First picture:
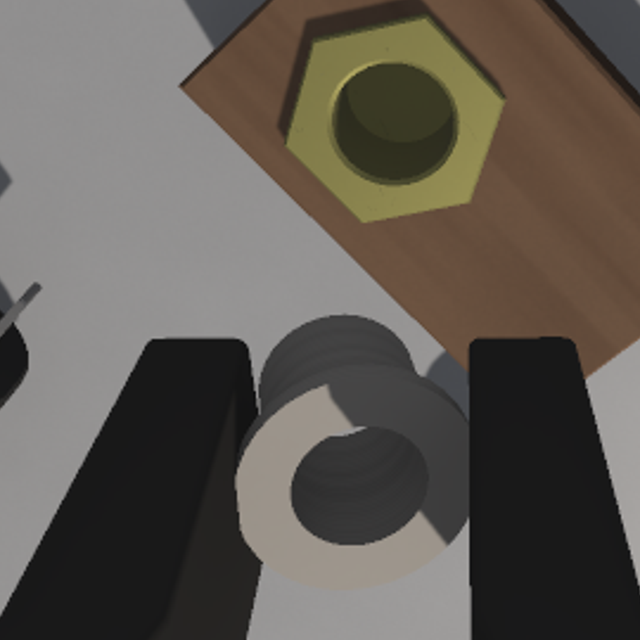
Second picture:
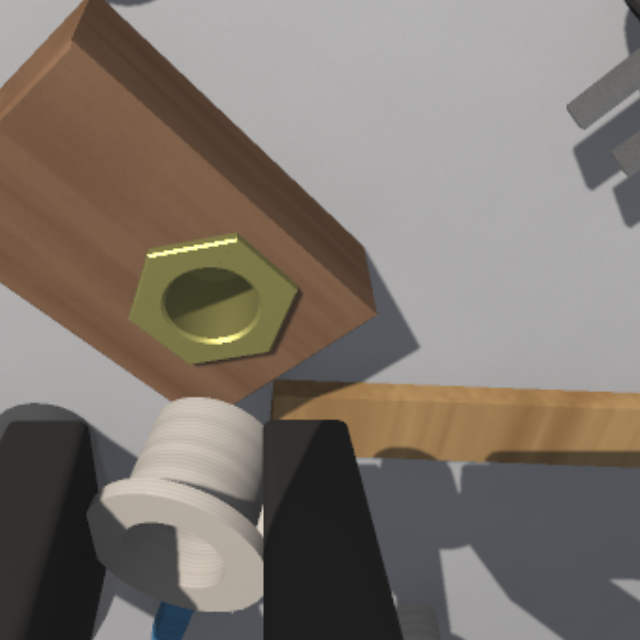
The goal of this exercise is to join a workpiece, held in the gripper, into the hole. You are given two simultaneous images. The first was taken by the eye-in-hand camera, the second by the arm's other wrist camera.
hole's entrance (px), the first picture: [392, 123]
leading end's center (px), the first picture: [337, 385]
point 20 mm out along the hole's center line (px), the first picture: [378, 175]
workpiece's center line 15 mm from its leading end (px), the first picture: [358, 479]
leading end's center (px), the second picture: [214, 441]
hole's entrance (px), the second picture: [211, 307]
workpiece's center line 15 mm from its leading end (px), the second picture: [176, 548]
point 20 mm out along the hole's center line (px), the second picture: [206, 392]
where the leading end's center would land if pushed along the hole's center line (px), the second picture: [222, 241]
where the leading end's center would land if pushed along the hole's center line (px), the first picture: [377, 222]
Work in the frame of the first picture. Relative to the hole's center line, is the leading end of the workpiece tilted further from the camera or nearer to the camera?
further
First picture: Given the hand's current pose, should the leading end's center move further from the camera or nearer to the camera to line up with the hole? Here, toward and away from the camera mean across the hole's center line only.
nearer
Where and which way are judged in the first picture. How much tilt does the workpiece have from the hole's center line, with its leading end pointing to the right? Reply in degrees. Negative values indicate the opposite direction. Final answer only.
-14.0
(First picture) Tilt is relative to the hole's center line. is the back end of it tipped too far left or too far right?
right
